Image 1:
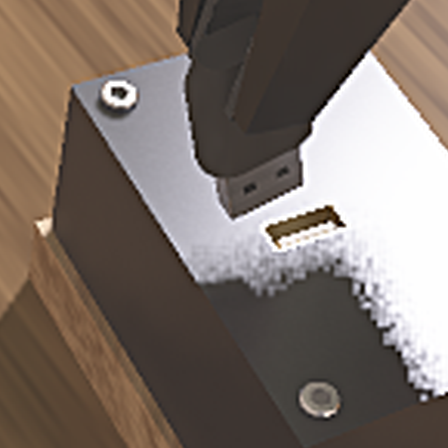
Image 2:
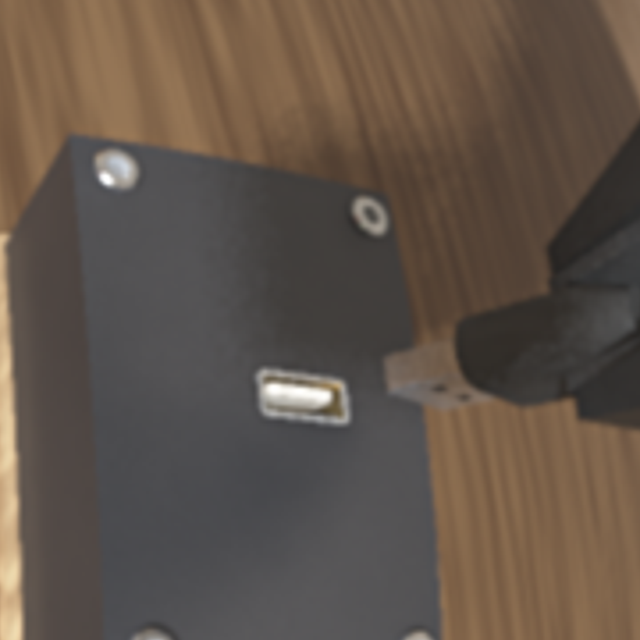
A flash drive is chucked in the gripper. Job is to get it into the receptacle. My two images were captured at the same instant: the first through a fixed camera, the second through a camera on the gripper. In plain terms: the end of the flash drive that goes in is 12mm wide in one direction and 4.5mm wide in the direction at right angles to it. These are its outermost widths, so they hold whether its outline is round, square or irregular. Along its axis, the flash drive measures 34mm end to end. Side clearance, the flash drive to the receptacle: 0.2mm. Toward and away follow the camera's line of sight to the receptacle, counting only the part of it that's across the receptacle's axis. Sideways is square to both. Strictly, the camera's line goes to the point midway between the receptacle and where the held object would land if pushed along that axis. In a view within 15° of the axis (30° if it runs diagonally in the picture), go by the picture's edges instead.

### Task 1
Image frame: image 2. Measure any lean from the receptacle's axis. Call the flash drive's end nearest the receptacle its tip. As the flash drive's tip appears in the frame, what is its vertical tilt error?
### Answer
Tip tilted up
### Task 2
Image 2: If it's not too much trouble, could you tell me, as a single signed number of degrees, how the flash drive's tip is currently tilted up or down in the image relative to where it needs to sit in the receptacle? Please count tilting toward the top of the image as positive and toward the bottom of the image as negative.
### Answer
+9°
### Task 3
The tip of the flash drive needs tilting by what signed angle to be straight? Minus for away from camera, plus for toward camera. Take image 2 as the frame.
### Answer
-12°
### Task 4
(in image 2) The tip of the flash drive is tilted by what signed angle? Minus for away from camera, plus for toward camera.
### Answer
+12°
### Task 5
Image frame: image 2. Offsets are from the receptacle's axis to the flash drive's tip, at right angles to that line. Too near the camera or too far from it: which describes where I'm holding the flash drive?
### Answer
Too far from it.
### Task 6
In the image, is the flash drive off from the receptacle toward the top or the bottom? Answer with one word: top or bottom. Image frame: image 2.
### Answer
bottom
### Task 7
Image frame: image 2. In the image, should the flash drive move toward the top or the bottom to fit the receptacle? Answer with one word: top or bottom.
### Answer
top
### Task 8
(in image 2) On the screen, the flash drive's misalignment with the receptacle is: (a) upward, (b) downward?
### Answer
(b) downward
